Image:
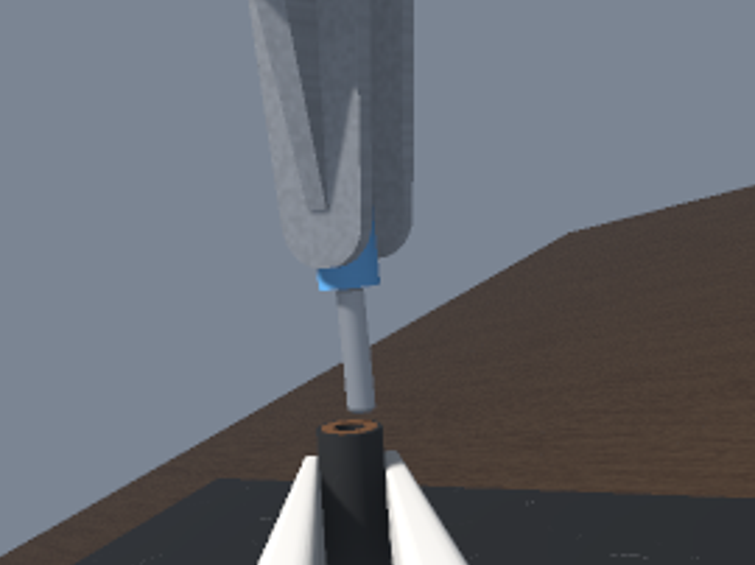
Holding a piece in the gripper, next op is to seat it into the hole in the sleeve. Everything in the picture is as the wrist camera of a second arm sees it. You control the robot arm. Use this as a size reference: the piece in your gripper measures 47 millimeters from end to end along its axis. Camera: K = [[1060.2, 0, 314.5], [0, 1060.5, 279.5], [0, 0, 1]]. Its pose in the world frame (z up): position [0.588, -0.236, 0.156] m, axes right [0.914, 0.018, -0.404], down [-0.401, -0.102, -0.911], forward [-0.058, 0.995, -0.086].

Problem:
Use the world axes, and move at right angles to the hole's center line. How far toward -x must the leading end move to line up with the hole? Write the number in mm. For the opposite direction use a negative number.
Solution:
2

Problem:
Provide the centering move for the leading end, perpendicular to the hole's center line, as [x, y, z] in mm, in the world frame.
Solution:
[-1.9, -3.7, 0.7]

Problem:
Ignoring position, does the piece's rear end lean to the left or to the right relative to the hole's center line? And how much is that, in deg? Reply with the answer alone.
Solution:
1.6° left

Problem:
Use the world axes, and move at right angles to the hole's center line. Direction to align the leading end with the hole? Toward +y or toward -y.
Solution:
-y

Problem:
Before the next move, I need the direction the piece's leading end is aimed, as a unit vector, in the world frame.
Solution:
[-0.31, -0.05, -0.95]
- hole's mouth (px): (349, 427)
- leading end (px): (362, 411)
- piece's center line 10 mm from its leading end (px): (355, 342)
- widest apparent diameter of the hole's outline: 32 px
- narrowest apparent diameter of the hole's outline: 8 px
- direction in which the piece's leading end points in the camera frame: [0.10, 0.99, 0.05]
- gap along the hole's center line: 1 mm
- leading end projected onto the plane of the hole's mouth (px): (362, 420)
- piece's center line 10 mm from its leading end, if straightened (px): (357, 342)
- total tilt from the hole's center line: 3.4°
